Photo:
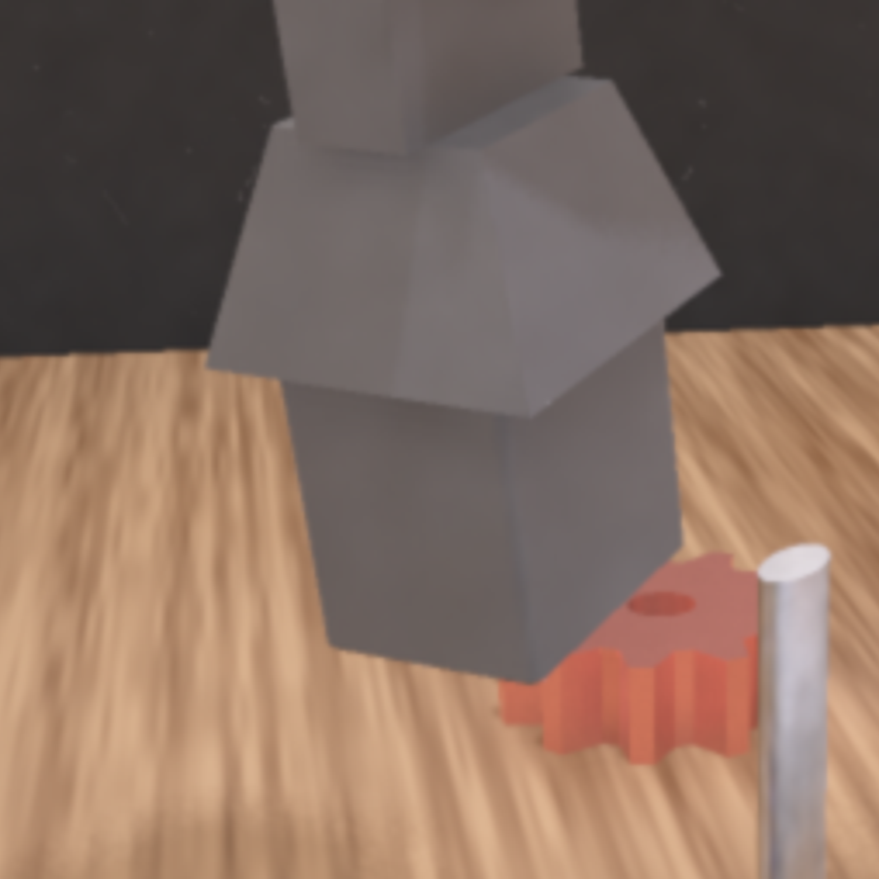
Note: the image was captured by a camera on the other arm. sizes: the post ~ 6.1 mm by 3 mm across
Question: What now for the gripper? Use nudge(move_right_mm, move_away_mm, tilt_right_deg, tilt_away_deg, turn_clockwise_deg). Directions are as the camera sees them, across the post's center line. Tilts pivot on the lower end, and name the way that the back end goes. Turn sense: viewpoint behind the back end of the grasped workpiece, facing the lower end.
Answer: nudge(13.2, 12.3, 4, 8, -1)
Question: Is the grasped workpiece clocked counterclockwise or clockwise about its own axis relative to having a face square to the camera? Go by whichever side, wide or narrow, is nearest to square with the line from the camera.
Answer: Clockwise
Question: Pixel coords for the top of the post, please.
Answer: (794, 562)
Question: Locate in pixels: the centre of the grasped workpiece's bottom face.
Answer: (514, 595)
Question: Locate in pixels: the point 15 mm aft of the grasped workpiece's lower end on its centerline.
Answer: (472, 285)
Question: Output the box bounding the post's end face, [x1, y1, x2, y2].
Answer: [758, 544, 829, 582]
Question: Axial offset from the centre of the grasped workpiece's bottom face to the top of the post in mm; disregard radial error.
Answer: 3.3 mm
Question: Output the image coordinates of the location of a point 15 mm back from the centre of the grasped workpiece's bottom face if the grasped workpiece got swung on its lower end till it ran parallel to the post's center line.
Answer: (503, 270)
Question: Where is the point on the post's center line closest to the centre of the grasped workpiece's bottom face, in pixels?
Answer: (795, 504)
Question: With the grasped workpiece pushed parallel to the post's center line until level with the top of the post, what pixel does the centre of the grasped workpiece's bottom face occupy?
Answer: (516, 661)
